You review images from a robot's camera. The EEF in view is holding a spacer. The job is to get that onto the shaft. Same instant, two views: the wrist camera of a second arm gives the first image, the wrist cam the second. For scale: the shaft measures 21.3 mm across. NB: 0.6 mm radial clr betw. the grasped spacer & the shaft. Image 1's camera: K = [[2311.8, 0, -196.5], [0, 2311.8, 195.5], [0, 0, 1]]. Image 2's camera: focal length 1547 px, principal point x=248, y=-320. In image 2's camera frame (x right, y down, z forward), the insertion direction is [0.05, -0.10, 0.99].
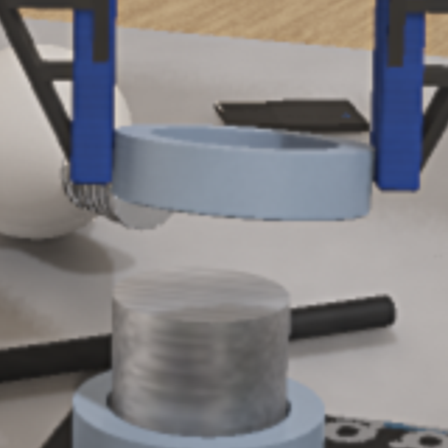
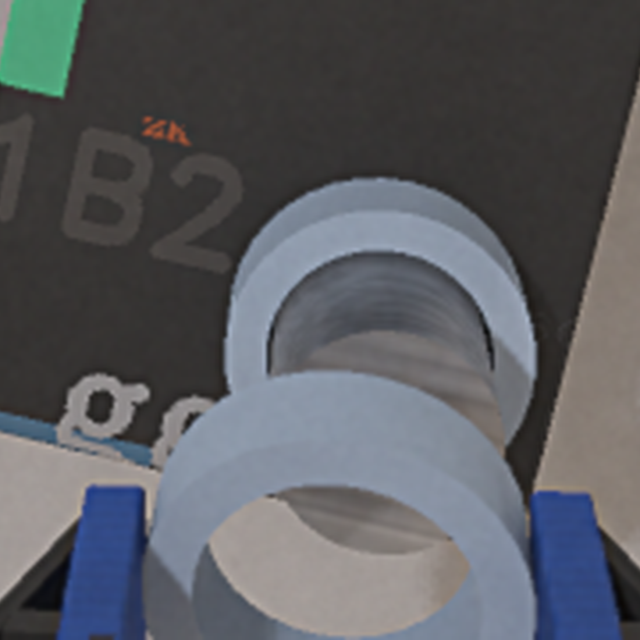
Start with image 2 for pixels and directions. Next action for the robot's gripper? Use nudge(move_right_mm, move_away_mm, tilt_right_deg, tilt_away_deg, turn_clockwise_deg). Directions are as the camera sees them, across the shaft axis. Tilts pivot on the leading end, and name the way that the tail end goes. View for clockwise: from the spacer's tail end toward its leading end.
nudge(4.2, 0.1, 3, -9, 0)
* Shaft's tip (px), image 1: x=200, y=294
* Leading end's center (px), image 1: x=238, y=203
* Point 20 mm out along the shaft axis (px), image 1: x=205, y=134
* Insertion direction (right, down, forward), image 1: [0.02, 0.96, 0.27]
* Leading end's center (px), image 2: x=339, y=526
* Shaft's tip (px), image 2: x=385, y=444
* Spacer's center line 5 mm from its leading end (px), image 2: x=337, y=576
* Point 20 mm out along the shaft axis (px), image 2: x=395, y=597
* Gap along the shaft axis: 1.16 cm
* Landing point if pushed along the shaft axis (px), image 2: x=338, y=444
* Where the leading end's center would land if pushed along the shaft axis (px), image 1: x=236, y=294
